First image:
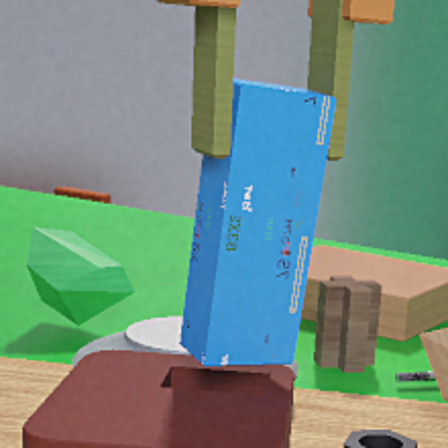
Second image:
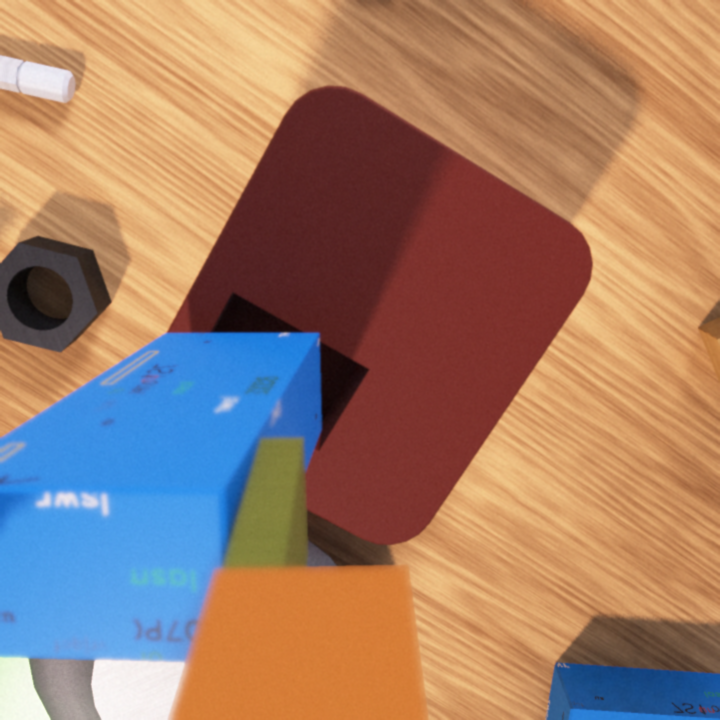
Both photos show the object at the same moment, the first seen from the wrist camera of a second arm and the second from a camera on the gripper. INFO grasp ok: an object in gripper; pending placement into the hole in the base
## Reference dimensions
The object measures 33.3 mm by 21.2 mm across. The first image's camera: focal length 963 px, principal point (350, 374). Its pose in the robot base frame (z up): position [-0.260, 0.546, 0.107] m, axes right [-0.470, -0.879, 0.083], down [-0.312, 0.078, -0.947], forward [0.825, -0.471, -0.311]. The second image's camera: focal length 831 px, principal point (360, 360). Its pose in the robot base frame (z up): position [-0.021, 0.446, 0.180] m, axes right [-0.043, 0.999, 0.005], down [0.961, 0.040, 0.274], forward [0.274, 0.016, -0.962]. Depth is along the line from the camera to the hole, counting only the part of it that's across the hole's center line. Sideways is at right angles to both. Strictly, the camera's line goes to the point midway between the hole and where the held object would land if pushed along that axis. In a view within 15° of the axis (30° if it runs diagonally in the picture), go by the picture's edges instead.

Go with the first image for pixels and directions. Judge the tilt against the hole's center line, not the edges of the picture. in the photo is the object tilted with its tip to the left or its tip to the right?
left

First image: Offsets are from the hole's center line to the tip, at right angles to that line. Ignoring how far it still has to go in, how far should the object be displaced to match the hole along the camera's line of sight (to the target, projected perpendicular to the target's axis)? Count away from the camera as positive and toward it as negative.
-2 mm

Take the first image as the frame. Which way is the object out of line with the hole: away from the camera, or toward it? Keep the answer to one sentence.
It is out of line away from the camera.

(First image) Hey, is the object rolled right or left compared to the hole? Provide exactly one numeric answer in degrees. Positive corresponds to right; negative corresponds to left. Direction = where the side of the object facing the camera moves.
+31.4

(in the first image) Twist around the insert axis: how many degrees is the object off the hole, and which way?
31.4°, counterclockwise

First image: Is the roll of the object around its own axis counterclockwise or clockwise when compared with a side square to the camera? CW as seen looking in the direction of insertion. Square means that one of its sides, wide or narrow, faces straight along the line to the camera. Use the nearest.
Counterclockwise

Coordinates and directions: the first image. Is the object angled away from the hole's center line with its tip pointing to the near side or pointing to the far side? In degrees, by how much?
1.2 degrees to the far side

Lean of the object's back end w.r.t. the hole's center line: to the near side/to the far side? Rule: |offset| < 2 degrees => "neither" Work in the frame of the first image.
neither

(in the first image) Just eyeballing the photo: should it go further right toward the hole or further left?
It should go further left.

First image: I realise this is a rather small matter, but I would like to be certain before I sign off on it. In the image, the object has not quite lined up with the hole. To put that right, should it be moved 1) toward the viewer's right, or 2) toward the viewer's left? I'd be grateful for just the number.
2
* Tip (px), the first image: (236, 355)
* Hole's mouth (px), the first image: (217, 380)
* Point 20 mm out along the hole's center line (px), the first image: (219, 324)
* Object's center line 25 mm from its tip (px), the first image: (246, 285)
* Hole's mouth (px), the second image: (277, 373)
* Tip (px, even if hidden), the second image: (244, 380)
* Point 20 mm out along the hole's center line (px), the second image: (268, 402)
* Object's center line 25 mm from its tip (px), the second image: (217, 413)
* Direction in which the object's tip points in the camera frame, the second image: [0.07, -0.22, 0.97]
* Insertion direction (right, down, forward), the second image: [0.00, -0.27, 0.96]
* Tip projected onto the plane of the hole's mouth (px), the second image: (249, 369)
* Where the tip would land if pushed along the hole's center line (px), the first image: (235, 379)
